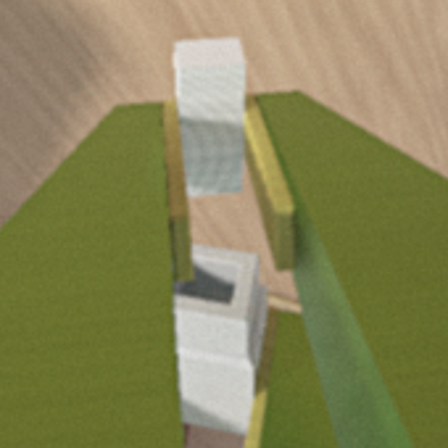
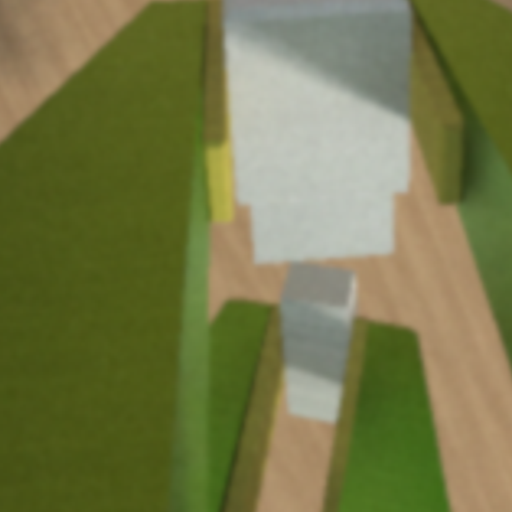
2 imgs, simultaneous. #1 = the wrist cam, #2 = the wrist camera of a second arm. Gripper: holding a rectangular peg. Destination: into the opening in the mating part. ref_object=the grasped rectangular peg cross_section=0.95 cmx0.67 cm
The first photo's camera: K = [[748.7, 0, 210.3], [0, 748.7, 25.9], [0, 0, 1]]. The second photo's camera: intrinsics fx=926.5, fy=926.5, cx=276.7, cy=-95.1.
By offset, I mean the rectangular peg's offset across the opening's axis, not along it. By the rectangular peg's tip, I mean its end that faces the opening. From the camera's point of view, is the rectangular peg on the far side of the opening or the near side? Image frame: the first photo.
The far side
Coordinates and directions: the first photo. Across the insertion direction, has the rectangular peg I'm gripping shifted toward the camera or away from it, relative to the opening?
It has shifted away from the camera.
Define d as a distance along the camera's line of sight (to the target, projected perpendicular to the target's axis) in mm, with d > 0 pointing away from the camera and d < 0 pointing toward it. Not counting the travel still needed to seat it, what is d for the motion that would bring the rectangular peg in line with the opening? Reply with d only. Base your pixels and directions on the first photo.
-7
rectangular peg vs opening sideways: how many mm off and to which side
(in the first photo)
1 mm, right
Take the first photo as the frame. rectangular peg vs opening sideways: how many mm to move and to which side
1 mm, left
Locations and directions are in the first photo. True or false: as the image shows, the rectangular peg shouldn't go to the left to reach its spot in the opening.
False
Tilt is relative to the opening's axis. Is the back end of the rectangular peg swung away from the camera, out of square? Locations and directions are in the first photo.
Yes
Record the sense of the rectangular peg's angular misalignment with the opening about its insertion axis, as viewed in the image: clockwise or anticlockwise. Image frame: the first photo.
anticlockwise
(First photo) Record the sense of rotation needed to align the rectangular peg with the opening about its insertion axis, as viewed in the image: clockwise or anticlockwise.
clockwise
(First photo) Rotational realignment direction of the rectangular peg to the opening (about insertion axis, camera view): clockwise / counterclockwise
clockwise
